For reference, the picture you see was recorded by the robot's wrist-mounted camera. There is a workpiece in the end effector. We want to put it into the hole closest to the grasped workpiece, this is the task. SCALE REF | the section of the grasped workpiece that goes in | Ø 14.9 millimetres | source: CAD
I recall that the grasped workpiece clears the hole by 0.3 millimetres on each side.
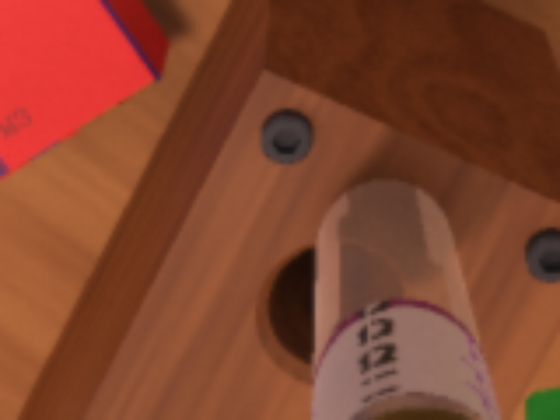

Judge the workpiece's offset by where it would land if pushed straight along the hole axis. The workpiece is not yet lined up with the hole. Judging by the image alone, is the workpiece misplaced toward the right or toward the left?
Toward the right

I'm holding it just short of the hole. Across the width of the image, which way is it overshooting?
To the right.

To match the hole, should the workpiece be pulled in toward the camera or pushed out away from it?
Pushed out

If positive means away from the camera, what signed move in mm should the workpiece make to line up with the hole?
+9 mm

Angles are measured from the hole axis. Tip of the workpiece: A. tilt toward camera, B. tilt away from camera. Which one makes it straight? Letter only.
A

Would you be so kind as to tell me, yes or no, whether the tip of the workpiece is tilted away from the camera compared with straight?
Yes

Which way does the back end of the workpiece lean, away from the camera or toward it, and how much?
Toward the camera, 15 degrees.
